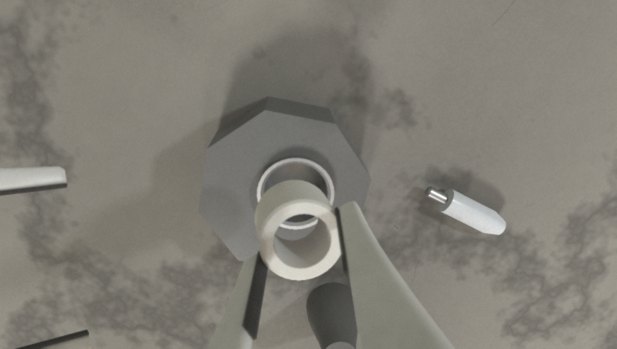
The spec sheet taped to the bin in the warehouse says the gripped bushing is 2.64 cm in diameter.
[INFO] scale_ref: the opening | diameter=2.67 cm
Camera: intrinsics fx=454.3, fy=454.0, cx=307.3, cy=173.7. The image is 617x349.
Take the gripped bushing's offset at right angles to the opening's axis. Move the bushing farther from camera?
Yes
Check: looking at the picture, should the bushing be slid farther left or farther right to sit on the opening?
Farther right
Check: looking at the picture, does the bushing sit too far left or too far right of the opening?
Too far left
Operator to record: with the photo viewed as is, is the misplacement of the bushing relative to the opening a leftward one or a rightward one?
Leftward
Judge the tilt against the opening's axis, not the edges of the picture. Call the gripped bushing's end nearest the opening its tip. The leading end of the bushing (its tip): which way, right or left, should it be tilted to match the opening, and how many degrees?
Right, 7°
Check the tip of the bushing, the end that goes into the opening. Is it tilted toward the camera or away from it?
Away from it
